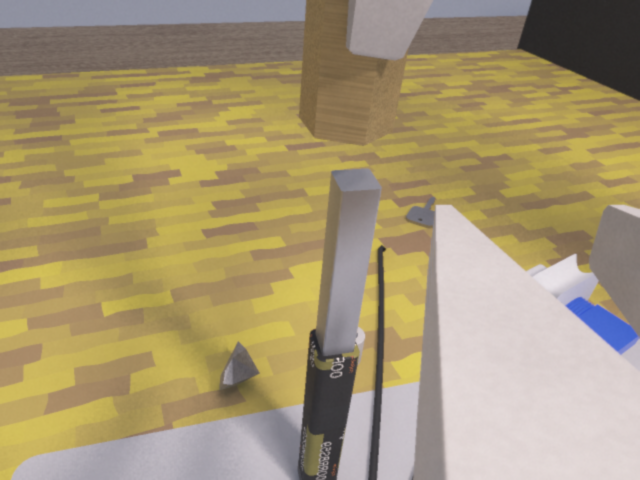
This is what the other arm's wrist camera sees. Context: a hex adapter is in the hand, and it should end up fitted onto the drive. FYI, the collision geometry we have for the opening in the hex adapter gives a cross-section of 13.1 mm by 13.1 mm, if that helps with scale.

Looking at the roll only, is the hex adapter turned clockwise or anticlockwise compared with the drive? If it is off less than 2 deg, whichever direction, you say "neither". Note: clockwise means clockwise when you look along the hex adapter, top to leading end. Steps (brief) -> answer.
Across its leading end, its midline runs from [301, 118] to [389, 132]
Matched to the drive, that would run from [301, 126] to [387, 124]
So it's rolled about 24° clockwise
Answer: clockwise
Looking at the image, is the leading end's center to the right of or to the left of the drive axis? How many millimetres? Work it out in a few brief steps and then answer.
Leading end at [345, 125], drive at [355, 179]
Gap along the axis ≈ 17.6 mm
Pushed straight on, it lands at [339, 180]
Its miss has a component of 16.5 px to the left
Scale that way ≈ 3.32 px/mm
Offset = 16.5 / 3.32 = 5.0 mm
Answer: left, 5.0 mm
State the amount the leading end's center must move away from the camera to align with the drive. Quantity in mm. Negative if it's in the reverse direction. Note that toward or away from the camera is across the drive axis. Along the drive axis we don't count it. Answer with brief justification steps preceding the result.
Leading end at [345, 125], drive at [355, 179]
Gap along the axis ≈ 17.6 mm
Pushed straight on, it lands at [339, 180]
Its miss has a component of 3.2 px nearer to the camera
Scale that way ≈ 1.63 px/mm
Offset = 3.2 / 1.63 = 2.0 mm
Answer: 2.0
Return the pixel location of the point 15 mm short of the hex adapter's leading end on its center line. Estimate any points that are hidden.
[351, 71]
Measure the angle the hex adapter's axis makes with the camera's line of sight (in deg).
67 deg
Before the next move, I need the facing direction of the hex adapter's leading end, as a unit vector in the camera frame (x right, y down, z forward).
[-0.08, 0.79, 0.61]
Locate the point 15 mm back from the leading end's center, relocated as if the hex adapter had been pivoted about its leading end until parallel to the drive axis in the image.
[351, 70]
